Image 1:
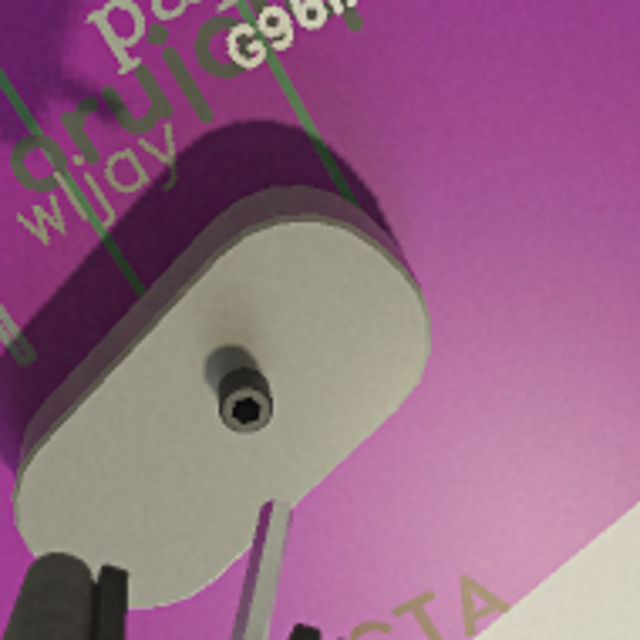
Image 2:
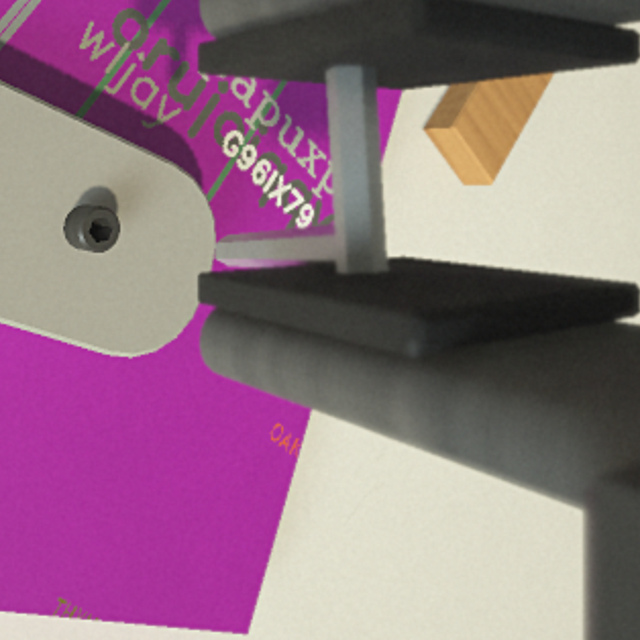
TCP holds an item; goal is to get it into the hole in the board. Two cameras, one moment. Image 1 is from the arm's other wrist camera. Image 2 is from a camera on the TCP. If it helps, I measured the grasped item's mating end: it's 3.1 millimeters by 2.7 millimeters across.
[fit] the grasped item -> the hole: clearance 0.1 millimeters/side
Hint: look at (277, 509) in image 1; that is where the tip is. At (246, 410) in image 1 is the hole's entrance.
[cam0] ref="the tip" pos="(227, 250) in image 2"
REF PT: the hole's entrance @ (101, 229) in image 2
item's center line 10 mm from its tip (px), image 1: (259, 593)
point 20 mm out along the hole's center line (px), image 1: (259, 502)
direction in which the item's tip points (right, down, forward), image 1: [0.21, -0.71, 0.67]
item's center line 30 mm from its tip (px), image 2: (347, 246)
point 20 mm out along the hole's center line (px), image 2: (188, 242)
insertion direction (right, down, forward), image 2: [-0.56, -0.01, 0.83]
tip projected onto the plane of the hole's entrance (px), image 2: (115, 233)
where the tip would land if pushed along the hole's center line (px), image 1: (258, 396)
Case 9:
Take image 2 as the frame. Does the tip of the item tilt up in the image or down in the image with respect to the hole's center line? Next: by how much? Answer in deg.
down, 3 deg
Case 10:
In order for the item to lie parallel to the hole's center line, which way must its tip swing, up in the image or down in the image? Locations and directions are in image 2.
up
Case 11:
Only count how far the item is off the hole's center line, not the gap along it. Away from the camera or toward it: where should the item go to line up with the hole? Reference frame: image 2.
Toward it
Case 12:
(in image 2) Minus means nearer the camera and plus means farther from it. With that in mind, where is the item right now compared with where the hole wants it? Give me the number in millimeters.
+2.0 mm
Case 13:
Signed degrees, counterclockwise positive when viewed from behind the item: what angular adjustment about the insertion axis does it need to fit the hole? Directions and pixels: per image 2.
-22
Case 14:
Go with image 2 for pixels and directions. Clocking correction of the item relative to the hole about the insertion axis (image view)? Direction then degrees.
CW 22 deg
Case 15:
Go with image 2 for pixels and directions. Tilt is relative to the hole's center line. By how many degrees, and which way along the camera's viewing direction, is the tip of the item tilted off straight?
21° away from the camera
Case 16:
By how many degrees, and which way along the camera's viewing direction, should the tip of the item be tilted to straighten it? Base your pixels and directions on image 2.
21° toward the camera
